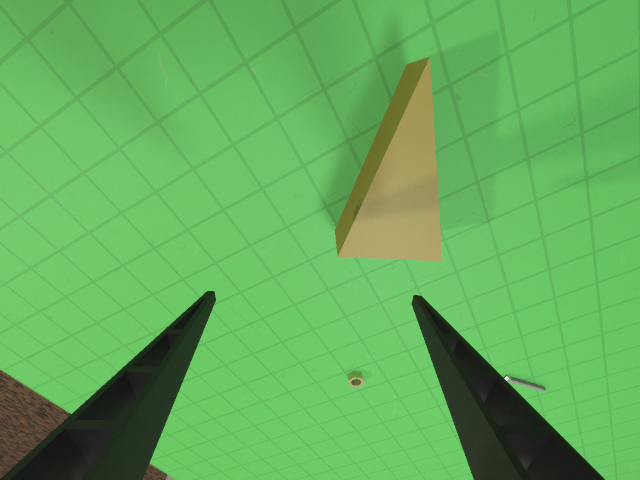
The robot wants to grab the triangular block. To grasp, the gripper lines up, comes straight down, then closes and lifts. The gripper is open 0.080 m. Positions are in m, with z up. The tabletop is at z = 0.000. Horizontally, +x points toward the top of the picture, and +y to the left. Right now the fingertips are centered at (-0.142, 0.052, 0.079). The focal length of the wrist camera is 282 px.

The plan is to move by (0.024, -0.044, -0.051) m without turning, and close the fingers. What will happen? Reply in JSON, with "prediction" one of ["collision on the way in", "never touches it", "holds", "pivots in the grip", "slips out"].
{"prediction": "holds"}
